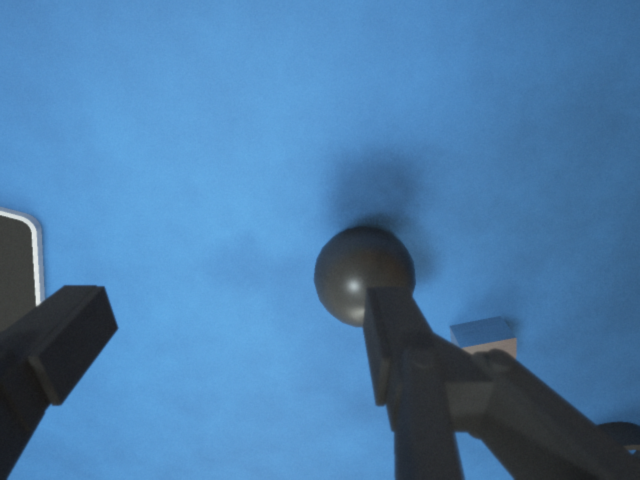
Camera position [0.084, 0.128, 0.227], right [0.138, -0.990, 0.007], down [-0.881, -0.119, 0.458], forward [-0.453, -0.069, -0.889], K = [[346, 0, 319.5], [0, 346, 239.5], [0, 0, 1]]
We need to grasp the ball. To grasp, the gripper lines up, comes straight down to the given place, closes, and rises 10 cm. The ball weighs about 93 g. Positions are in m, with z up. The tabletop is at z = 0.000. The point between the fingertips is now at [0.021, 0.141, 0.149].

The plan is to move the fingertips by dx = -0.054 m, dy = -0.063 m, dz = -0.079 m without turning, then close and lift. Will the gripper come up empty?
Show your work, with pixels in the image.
Open fingertips: [314, 307] and [438, 308]
Their height above the table: 0.071 m
Way in: clear.
Between the pads: nothing. They close 0.004 m short of it.
Answer: Yes.

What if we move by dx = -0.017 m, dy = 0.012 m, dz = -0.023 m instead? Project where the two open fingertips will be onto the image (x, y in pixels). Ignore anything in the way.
[118, 300] and [314, 301]

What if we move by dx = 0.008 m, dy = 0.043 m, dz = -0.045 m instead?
[54, 201] and [241, 203]
